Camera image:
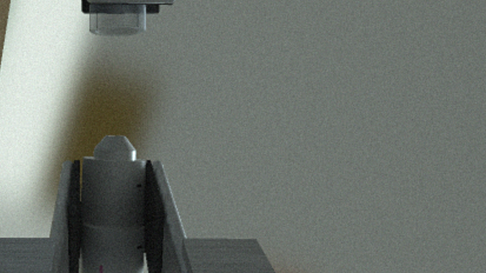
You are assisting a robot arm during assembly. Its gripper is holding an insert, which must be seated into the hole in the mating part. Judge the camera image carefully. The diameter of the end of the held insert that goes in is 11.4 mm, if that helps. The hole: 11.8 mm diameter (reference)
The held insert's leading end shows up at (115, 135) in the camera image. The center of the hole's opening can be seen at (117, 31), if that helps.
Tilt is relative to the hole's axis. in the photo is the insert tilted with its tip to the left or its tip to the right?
right

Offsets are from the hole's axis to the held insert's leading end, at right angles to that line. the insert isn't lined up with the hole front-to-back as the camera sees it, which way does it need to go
back, away from the camera

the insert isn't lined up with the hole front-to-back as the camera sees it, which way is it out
forward, toward the camera

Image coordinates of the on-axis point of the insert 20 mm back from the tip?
(112, 209)

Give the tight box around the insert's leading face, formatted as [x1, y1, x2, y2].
[105, 135, 125, 136]

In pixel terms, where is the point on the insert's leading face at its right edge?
(125, 136)

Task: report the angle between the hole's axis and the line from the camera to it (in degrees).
80

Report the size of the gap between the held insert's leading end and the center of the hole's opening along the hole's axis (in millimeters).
29.5

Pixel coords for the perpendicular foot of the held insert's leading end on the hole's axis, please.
(117, 135)

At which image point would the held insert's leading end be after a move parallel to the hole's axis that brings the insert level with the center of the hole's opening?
(115, 26)

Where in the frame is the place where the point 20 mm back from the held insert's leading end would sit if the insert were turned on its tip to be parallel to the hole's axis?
(115, 209)
